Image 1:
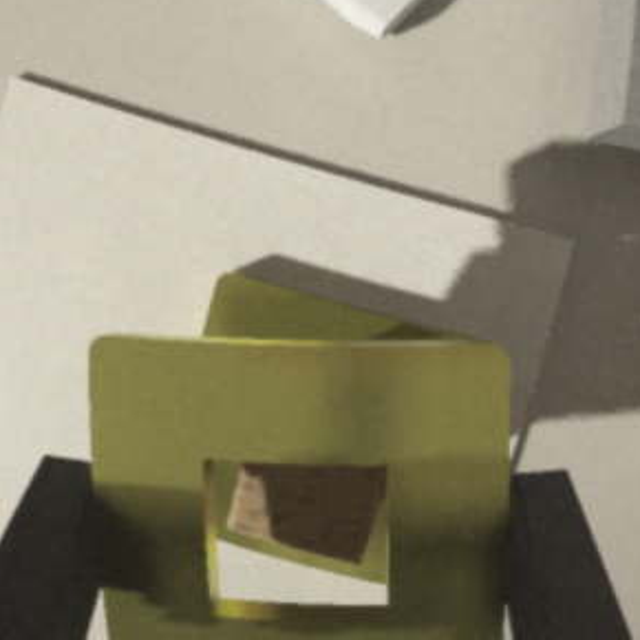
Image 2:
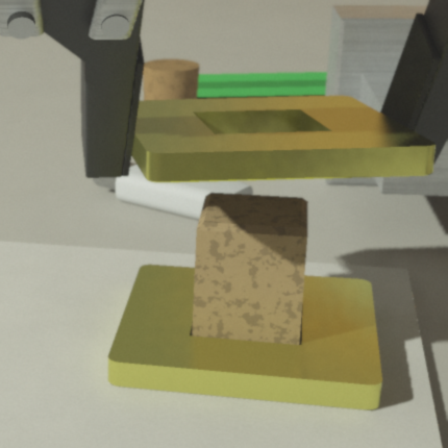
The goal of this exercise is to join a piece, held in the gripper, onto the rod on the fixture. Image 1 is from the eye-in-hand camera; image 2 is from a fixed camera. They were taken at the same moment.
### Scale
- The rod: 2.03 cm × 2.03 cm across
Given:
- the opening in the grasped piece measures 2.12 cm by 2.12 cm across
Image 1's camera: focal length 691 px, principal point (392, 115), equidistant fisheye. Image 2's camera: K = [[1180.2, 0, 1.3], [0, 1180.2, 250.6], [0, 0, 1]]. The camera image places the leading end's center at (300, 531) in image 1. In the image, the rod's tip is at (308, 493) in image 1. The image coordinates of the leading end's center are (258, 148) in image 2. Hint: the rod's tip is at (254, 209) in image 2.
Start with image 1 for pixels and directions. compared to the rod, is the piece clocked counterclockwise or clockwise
counterclockwise
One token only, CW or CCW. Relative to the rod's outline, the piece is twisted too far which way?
CCW
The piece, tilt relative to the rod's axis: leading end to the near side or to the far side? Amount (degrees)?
far side, 4°
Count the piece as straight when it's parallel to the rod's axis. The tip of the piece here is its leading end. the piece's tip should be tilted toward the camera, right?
yes
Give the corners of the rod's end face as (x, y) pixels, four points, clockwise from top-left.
(262, 419), (387, 454), (354, 560), (234, 527)
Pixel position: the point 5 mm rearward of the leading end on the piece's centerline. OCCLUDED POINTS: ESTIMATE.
(295, 545)
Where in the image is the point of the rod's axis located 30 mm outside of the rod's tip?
(283, 599)
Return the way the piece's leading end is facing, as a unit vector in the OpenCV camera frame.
[-0.03, 0.22, 0.98]
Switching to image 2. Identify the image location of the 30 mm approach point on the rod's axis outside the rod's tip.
(263, 55)
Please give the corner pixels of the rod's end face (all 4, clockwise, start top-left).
(211, 192), (302, 197), (301, 228), (203, 222)
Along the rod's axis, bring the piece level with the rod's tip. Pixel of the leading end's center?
(254, 209)
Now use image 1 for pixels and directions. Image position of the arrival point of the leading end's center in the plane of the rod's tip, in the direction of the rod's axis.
(308, 494)
